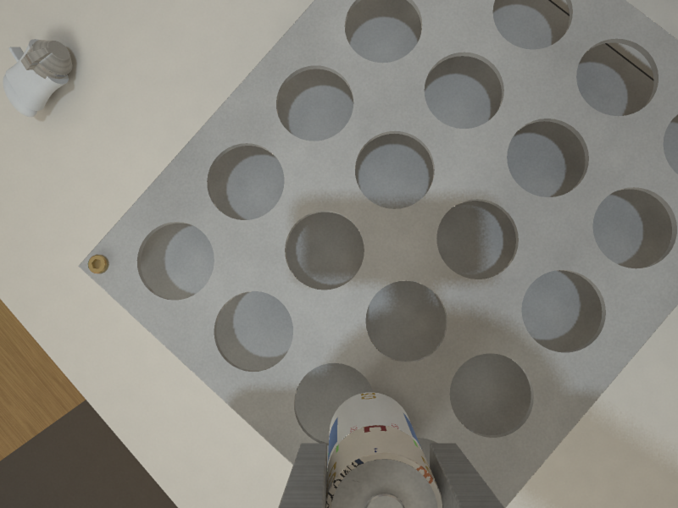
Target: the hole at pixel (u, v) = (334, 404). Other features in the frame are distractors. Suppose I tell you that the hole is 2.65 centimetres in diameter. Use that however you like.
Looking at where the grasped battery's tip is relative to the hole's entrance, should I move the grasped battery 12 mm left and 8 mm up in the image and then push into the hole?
Not yet. Tilt the grasped battery's back end 3.0° left and 4.5° up in the image, pivoting on its tip. Then make that move, and guide it straight in.

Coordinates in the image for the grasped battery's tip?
[370, 432]

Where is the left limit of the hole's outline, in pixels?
[293, 403]

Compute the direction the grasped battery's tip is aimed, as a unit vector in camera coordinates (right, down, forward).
[0.00, 0.00, 1.00]

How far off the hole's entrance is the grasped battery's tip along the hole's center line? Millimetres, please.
Can't tell exactly when looking along the axis: about 0 to 16 mm. A side view would help.

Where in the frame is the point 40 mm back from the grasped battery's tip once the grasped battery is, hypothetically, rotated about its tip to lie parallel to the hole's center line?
[371, 477]

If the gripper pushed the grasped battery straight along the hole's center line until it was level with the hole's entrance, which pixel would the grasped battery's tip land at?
[370, 430]
